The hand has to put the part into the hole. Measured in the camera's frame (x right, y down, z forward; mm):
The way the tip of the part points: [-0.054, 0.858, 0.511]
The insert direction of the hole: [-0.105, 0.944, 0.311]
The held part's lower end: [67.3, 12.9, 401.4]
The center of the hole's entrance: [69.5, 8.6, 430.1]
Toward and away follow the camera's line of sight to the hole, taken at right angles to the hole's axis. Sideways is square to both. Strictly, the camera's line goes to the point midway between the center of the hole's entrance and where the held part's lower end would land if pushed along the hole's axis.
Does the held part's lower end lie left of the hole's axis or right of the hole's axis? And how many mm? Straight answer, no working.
3 mm right

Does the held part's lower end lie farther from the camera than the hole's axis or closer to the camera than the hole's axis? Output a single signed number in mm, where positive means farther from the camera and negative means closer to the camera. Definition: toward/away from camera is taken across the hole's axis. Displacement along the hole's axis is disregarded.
-29

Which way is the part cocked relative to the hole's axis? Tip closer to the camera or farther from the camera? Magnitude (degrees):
13 degrees farther
